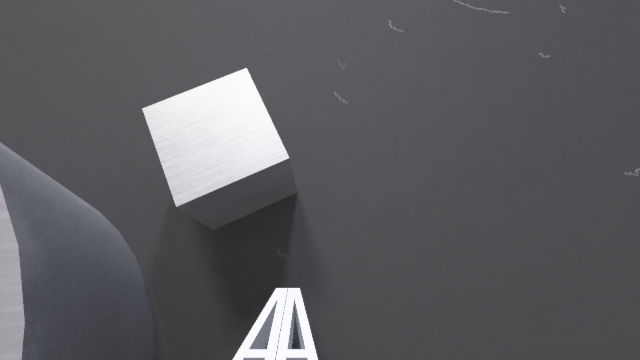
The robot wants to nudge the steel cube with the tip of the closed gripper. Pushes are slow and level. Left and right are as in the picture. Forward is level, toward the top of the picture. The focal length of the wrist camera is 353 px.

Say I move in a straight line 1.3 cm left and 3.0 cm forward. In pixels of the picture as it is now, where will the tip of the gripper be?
(249, 192)

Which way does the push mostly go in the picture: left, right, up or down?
up

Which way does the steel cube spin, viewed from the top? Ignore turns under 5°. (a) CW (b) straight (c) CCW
b

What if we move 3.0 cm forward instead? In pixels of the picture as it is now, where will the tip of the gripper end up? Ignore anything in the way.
(291, 192)

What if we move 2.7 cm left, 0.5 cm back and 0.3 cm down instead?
(193, 312)
